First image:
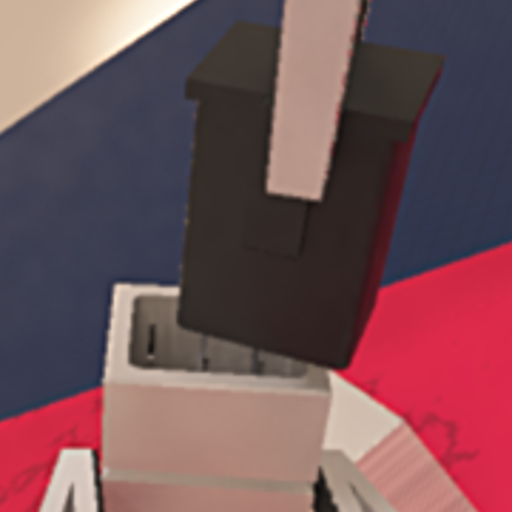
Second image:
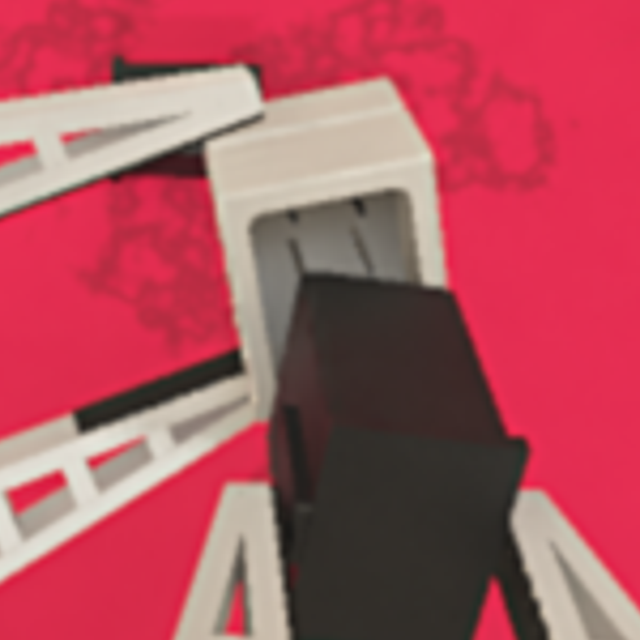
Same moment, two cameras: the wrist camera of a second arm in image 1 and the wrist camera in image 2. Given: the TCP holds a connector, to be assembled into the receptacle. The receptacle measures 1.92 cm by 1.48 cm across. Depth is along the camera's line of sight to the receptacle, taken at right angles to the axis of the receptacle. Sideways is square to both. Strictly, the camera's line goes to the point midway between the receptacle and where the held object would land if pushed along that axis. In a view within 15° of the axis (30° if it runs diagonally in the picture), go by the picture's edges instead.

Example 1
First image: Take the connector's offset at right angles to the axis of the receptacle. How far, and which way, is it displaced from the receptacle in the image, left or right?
6 mm right

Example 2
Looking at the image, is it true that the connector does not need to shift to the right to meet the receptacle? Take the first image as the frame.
Yes

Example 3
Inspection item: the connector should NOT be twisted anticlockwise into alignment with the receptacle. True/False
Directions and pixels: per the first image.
False

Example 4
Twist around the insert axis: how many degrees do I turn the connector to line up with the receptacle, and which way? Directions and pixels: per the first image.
19°, counterclockwise

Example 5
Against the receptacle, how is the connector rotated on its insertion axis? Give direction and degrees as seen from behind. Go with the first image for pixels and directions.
Clockwise 19°

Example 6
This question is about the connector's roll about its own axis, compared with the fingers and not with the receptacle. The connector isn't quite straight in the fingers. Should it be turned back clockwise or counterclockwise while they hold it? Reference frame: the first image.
It should be turned back counterclockwise, 7 degrees.

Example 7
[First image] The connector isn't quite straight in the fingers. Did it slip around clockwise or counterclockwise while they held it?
It slipped around clockwise, 7 degrees.

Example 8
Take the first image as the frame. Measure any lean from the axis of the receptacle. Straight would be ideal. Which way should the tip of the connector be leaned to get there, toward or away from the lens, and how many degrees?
Toward the lens, 3°

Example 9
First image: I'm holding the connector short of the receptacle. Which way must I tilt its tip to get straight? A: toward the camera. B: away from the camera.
A

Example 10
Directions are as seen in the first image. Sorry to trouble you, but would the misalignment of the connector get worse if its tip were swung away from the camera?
Yes
